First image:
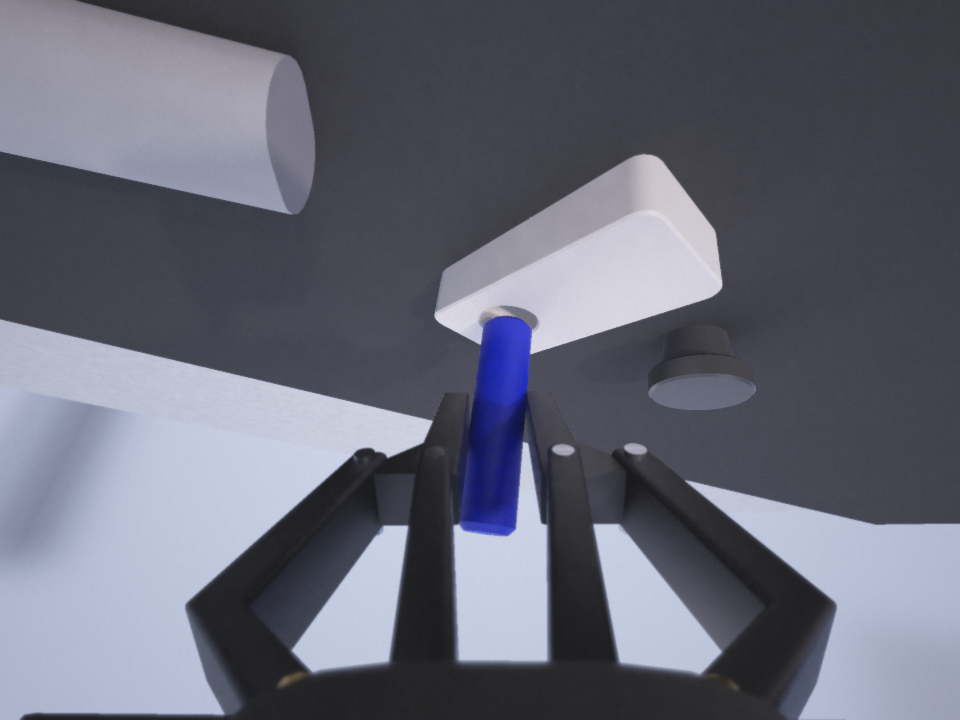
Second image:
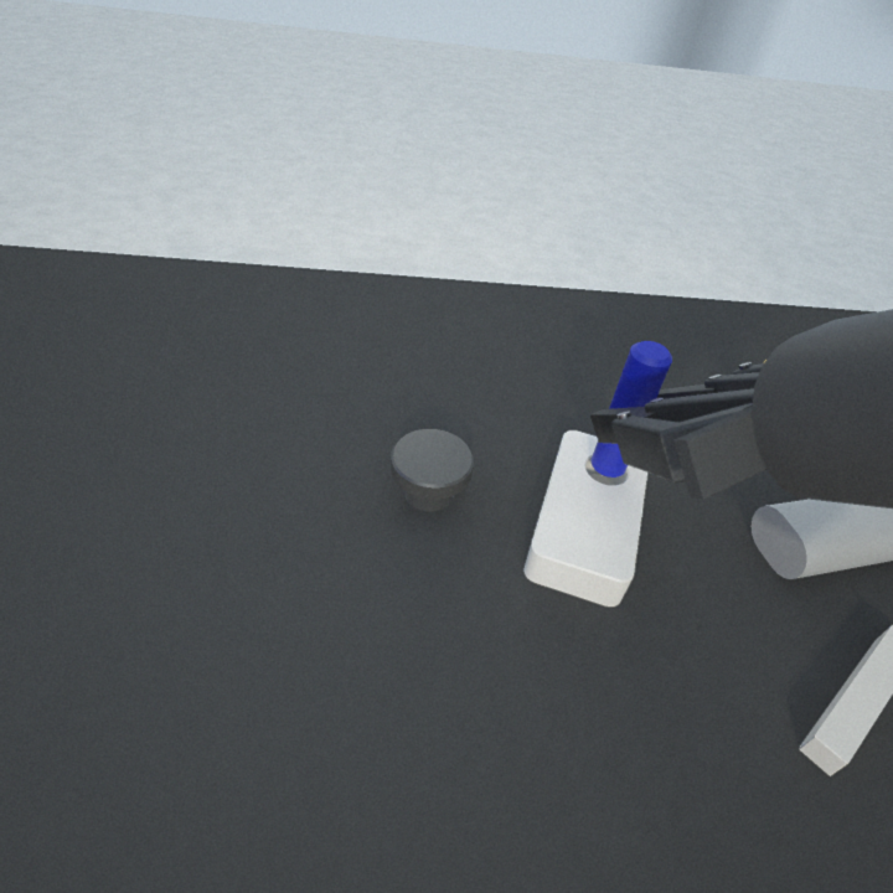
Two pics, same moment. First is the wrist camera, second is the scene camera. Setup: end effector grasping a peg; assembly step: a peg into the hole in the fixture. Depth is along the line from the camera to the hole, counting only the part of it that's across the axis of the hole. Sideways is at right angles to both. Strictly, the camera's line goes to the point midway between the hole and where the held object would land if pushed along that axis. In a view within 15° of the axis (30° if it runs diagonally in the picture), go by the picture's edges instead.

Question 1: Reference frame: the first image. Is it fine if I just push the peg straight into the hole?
Yes. It's lined up and straight, so push it straight in.
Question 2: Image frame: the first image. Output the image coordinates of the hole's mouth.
(508, 322)
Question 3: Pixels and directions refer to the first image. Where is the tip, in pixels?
(508, 325)
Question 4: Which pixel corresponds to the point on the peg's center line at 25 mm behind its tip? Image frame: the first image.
(500, 394)
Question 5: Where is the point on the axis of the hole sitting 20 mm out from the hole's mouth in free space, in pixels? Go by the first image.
(502, 376)
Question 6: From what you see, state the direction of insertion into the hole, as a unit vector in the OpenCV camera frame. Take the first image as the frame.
[0.12, -0.90, 0.41]
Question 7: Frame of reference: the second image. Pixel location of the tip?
(607, 467)
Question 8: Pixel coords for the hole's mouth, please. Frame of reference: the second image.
(606, 469)
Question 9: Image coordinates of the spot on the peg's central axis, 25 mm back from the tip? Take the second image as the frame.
(622, 427)
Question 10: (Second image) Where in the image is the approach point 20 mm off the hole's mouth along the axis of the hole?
(619, 437)
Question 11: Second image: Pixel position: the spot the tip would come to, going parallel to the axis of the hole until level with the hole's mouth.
(606, 468)
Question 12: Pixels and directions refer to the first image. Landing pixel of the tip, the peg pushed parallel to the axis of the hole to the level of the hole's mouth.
(508, 322)
